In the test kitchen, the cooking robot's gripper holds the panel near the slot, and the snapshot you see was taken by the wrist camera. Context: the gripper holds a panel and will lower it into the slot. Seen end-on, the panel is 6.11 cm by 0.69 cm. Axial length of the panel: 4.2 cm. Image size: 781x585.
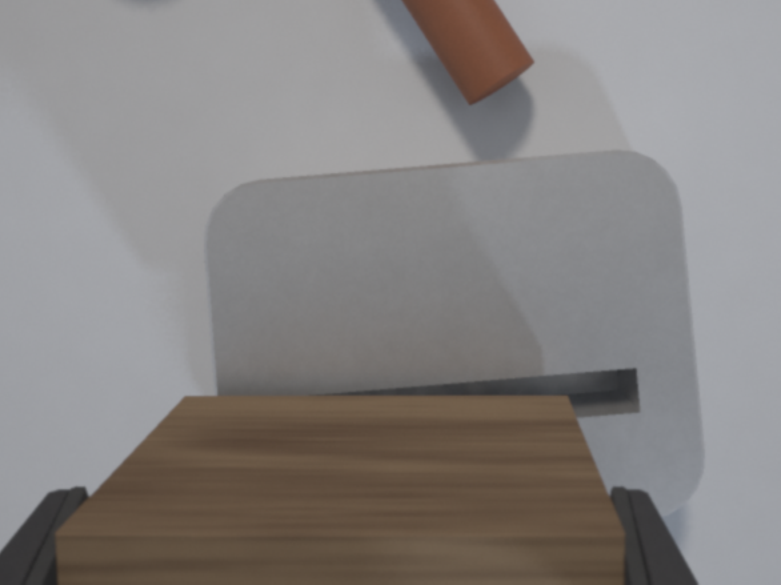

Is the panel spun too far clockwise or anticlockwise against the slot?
clockwise
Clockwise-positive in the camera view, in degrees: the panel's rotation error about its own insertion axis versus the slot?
5°
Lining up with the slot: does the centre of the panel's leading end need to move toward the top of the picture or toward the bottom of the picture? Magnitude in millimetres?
Up, 0.5 mm
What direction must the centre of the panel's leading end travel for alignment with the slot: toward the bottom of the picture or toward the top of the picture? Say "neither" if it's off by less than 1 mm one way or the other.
neither
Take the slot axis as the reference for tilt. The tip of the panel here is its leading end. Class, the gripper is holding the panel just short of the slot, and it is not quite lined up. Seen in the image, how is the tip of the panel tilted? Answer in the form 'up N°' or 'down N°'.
up 7°
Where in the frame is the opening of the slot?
(454, 405)
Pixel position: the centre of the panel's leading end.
(376, 416)
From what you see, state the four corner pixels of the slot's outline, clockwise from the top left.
(268, 398), (636, 367), (640, 412), (271, 443)
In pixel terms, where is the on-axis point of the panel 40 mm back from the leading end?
(342, 553)
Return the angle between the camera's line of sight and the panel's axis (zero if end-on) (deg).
22°
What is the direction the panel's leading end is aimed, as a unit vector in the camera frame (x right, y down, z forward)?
[0.00, -0.09, 1.00]
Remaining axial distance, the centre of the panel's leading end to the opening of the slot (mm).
Can't tell exactly from nearly end-on: roughly 0 to 7 mm. A look from the side would settle it.
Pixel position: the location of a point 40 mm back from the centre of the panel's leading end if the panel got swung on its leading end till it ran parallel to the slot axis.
(344, 509)
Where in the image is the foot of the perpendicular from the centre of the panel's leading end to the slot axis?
(454, 413)
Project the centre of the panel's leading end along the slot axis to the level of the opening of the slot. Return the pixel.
(379, 408)
